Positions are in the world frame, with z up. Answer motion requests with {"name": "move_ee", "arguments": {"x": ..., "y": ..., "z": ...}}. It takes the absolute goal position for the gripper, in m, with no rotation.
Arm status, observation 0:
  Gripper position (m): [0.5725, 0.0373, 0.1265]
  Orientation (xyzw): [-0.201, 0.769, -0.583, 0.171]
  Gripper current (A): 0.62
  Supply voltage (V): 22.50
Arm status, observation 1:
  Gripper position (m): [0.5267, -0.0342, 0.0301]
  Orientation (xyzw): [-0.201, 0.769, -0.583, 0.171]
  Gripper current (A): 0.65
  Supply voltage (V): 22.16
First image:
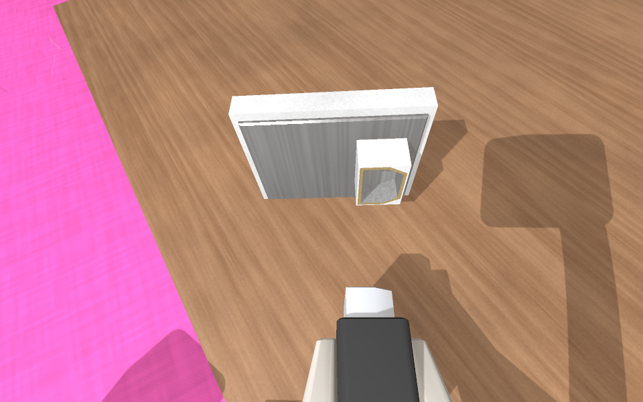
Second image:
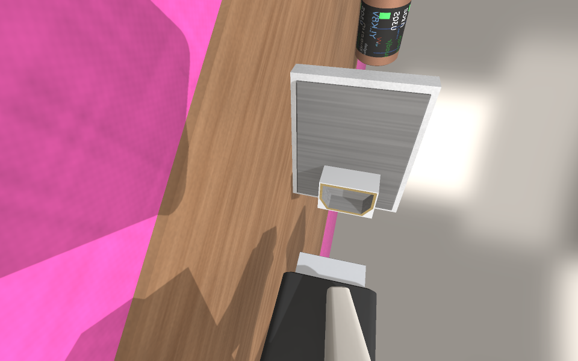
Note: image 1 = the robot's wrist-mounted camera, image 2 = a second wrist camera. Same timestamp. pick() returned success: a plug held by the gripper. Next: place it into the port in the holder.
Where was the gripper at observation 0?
[0.5725, 0.0373, 0.1265]
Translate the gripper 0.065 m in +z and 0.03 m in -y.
{"name": "move_ee", "arguments": {"x": 0.5267, "y": -0.0642, "z": 0.0951}}
